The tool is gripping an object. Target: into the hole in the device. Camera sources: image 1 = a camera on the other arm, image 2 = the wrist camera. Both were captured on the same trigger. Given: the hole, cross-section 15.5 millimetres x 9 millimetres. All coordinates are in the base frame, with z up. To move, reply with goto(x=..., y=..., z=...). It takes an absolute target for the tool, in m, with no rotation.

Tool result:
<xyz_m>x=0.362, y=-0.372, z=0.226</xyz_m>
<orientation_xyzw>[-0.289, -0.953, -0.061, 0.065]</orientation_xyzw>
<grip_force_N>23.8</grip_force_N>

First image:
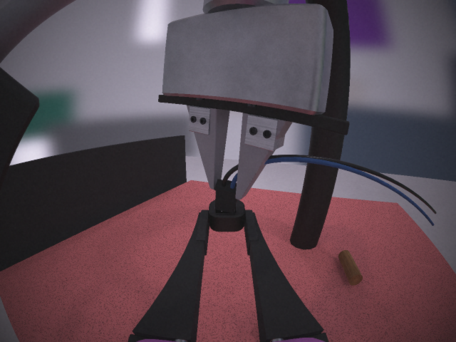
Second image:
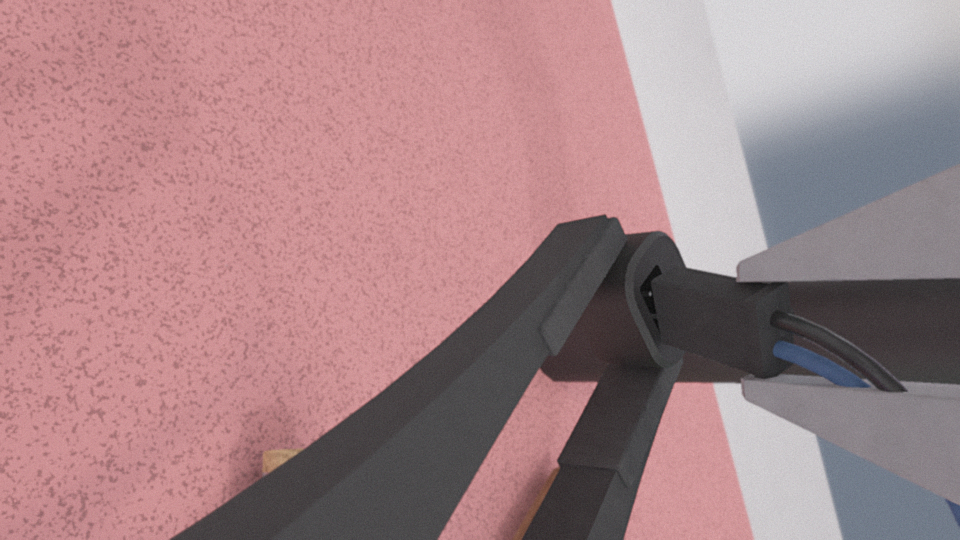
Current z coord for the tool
0.226

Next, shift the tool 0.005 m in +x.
goto(x=0.367, y=-0.372, z=0.226)
